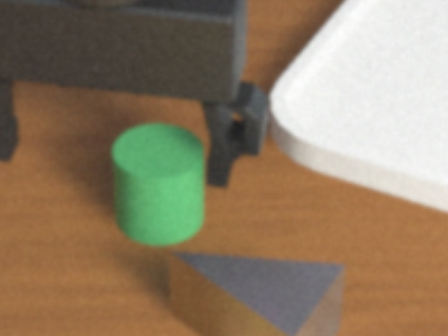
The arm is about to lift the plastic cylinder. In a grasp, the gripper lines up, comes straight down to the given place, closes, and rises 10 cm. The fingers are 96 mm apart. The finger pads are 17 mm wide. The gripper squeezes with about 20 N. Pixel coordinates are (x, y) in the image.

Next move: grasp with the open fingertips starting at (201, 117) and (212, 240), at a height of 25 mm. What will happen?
It slips out as the fingers close.
